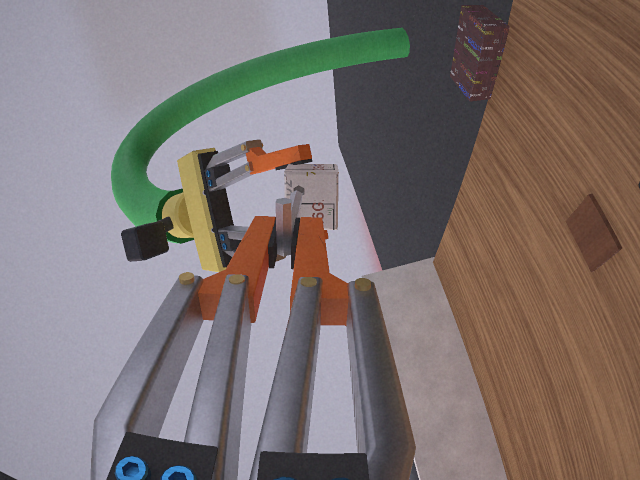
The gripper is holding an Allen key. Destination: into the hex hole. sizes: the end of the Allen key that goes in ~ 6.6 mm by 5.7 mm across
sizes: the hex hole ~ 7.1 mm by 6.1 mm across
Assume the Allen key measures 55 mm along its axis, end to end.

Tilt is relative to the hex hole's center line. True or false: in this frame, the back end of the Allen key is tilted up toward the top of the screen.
False
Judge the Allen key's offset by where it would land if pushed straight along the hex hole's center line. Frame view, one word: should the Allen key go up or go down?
down
